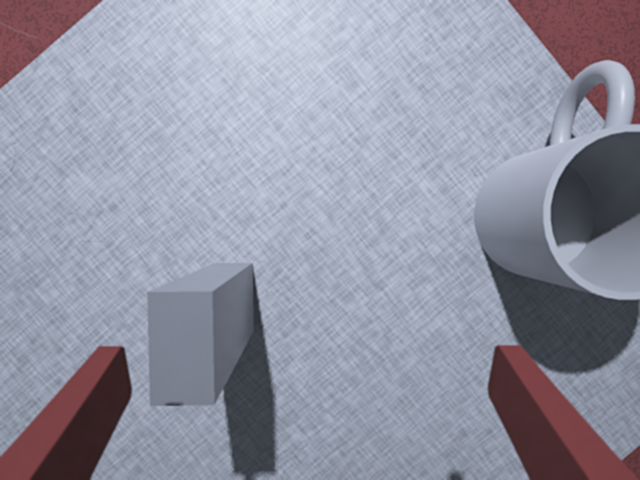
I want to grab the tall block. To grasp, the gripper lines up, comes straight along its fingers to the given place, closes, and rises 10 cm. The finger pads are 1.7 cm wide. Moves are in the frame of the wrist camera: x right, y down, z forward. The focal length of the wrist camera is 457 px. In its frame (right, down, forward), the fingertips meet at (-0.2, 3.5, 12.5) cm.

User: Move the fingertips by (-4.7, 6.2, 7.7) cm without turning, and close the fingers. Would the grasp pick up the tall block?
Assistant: No.

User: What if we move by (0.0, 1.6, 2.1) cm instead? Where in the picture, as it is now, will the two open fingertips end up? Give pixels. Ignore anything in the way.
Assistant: (156, 401) and (467, 399)

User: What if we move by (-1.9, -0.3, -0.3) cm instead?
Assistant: (50, 361) and (423, 359)

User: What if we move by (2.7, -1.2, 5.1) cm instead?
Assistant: (253, 300) and (510, 300)
